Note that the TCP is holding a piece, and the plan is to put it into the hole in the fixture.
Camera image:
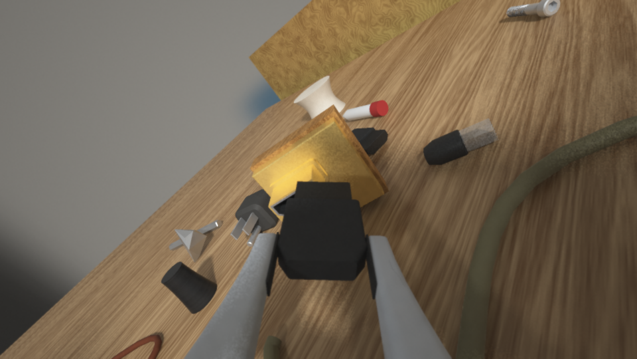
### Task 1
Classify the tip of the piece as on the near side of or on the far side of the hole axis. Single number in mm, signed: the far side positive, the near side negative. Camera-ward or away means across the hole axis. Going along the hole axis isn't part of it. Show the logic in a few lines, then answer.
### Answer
Tip at (323, 189), hole at (296, 201)
Gap along the axis ≈ 9.8 mm
Pushed straight in, it lands at (323, 178)
Its miss has a component of 24.3 px to the near side
Scale that way ≈ 1.82 px/mm
Offset = 24.3 / 1.82 = 13.4 mm
Answer: -13.4

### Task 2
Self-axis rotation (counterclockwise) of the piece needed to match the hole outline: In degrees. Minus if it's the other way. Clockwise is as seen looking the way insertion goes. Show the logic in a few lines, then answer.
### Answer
Across its tip, its midline runs from (297, 188) to (349, 189)
Matched to the hole, that would run from (302, 201) to (345, 176)
So it's rolled about 36° clockwise
Answer: 36

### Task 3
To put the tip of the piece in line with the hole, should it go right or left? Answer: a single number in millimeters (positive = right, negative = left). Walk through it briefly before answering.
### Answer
Tip at (323, 189), hole at (296, 201)
Gap along the axis ≈ 9.8 mm
Pushed straight in, it lands at (323, 178)
Its miss has a component of 25.0 px right
Scale that way ≈ 2.1 px/mm
Offset = 25.0 / 2.1 = 11.9 mm
Answer: -11.9

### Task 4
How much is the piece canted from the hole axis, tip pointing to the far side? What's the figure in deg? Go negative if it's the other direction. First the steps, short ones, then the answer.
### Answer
Tip at (323, 189)
30 mm back along its center line: (322, 233)
If it were straight, that would be at (324, 232)
The difference has a component of 1.1 px to the far side
At about 2.3 px/mm, that's 1.1 / 2.3 = 0.5 mm
Its tail end leans asin(0.5 / 30) = 1° that way, so its tip points to the near side
Answer: -1

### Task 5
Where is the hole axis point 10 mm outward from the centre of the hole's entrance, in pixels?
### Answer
(295, 213)

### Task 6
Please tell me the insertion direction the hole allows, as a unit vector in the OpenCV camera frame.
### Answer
[0.00, -0.47, 0.88]
